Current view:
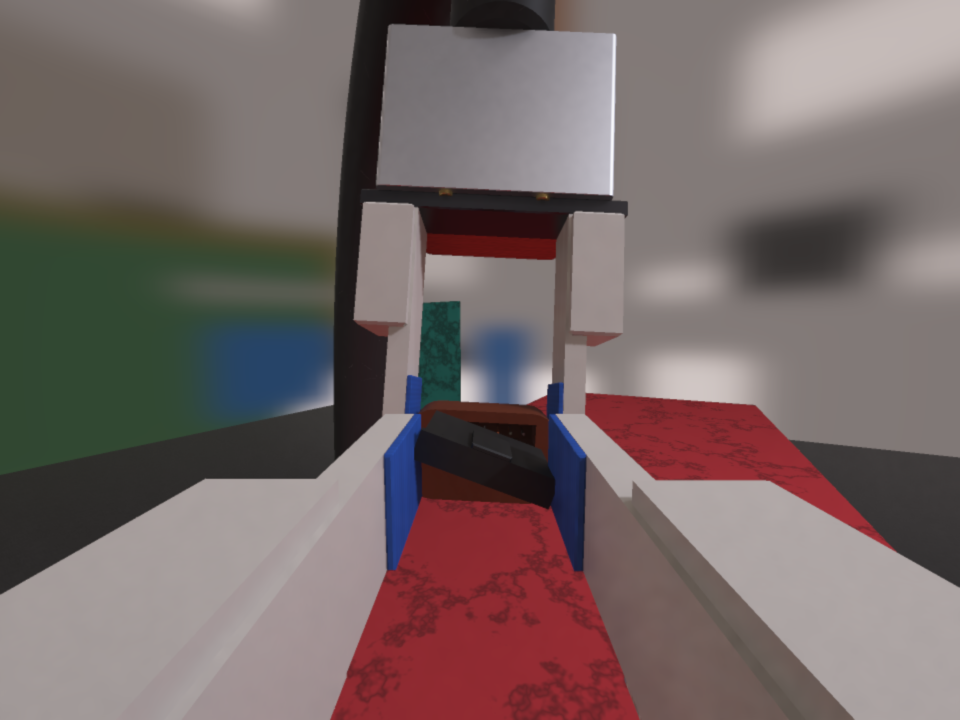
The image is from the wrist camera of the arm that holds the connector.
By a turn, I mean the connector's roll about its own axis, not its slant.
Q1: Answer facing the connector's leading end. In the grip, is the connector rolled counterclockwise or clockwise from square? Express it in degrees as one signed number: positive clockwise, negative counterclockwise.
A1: -21

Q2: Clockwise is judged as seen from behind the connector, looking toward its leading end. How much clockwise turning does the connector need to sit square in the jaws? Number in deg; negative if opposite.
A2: -21

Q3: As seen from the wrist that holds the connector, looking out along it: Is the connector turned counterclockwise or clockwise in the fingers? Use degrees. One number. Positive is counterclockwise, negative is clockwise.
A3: -21
